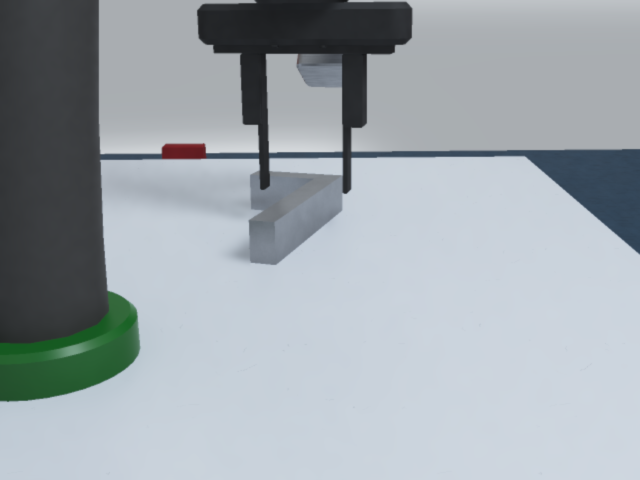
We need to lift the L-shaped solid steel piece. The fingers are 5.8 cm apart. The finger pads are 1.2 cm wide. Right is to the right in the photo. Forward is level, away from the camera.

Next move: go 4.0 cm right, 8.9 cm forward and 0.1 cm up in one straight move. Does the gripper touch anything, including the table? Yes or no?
Yes
